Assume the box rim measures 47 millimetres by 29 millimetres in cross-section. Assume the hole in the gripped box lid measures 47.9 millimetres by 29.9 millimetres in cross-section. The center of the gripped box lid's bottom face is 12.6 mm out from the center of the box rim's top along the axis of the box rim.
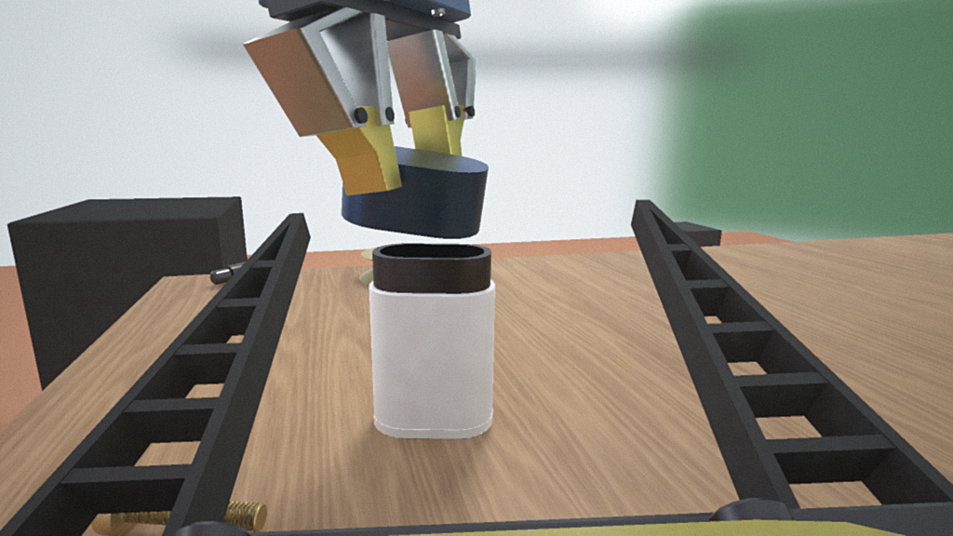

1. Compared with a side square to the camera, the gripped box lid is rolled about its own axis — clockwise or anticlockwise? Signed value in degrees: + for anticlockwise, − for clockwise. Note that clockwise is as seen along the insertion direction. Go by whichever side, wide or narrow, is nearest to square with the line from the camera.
-7
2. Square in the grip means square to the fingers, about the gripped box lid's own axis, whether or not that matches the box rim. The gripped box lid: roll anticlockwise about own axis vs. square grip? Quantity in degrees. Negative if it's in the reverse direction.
21
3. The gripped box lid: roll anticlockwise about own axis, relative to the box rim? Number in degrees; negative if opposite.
-1
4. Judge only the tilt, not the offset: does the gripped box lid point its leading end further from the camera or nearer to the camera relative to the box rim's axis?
further
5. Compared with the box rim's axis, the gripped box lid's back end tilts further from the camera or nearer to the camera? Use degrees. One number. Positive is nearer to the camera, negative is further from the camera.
8
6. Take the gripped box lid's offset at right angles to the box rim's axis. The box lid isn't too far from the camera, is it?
No, it isn't.
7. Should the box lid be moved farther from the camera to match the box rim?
Yes
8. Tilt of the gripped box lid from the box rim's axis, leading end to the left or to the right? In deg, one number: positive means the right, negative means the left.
-6
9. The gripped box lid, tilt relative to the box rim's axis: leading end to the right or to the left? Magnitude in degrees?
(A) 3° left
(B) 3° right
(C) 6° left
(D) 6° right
C
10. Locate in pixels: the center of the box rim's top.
(432, 250)
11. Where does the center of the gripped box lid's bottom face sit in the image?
(411, 220)
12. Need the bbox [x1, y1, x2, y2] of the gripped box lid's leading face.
[341, 204, 479, 239]
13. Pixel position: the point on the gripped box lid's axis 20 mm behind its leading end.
(416, 168)
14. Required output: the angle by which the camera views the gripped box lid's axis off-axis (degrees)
73°
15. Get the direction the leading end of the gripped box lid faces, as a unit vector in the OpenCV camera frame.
[-0.14, 0.92, 0.36]
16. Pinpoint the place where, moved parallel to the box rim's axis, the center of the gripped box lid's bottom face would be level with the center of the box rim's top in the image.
(412, 252)
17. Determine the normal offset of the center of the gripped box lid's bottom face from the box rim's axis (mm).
8.6 mm
